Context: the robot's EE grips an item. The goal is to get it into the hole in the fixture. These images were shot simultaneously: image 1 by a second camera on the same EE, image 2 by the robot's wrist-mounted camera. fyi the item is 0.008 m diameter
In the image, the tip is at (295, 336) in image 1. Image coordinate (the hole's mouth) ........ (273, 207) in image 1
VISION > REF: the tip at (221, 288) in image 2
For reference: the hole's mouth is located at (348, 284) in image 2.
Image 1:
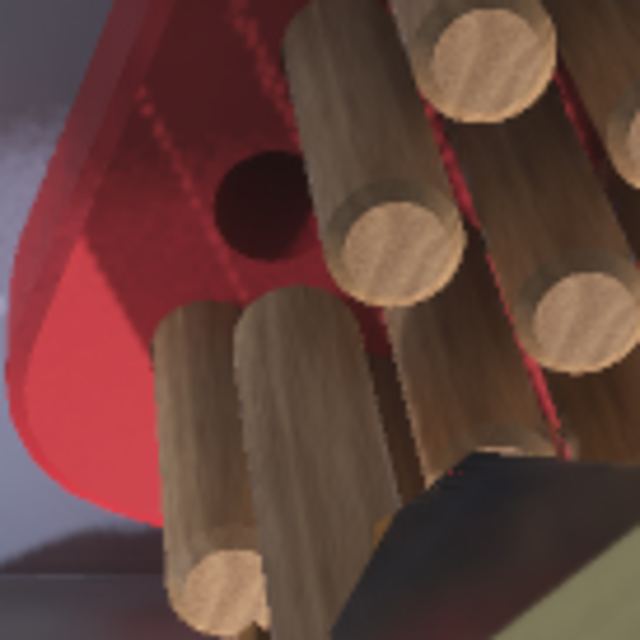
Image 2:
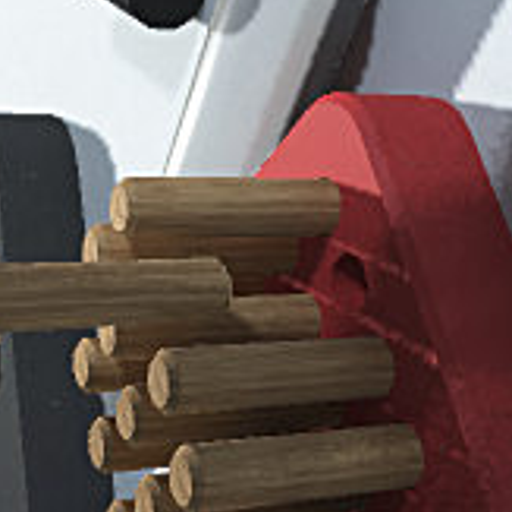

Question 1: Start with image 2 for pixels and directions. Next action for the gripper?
It's lined up and straight, so push it straight in.
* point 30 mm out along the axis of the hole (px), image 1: (310, 418)
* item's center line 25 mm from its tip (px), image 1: (334, 548)
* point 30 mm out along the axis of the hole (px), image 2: (145, 292)
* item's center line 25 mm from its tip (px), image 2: (35, 296)
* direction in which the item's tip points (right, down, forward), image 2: [0.93, -0.05, 0.36]
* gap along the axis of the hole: 19.4 mm
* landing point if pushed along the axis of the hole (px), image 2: (348, 284)
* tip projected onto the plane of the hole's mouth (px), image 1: (273, 207)

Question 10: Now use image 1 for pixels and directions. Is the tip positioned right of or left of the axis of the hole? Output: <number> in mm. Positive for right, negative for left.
0.0
